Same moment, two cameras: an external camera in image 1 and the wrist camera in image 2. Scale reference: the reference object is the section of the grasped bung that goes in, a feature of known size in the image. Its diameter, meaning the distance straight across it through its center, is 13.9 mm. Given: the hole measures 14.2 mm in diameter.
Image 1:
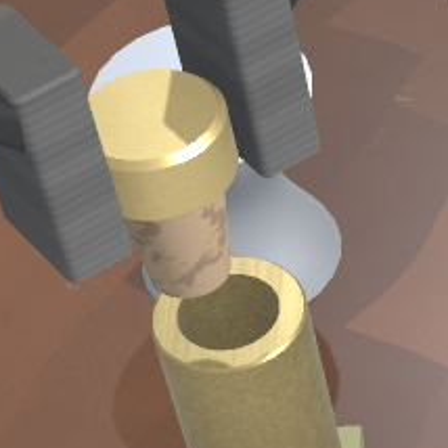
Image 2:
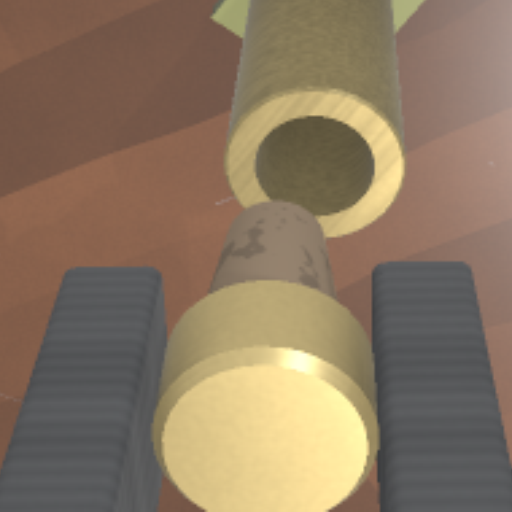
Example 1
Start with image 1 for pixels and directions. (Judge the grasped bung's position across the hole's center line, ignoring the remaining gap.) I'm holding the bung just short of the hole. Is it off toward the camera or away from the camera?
It's off toward the camera.
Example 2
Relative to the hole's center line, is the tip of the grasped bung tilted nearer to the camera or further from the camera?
nearer
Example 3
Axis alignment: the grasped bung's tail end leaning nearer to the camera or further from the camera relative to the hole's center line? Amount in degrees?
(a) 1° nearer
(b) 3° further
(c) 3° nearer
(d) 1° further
b
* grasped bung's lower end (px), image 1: (191, 270)
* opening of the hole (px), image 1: (228, 311)
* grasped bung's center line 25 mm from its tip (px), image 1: (151, 126)
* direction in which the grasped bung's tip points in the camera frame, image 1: [0.03, 0.65, 0.76]
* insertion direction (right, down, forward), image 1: [0.02, 0.61, 0.79]
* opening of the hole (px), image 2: (314, 167)
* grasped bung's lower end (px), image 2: (275, 242)
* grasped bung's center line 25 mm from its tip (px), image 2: (265, 428)
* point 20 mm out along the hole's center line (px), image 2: (310, 289)
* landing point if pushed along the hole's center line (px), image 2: (281, 174)
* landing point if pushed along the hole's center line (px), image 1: (208, 330)
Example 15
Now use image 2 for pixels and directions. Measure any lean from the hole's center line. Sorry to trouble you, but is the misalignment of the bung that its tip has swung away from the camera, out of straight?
Yes
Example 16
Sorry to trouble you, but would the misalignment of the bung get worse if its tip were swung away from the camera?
Yes
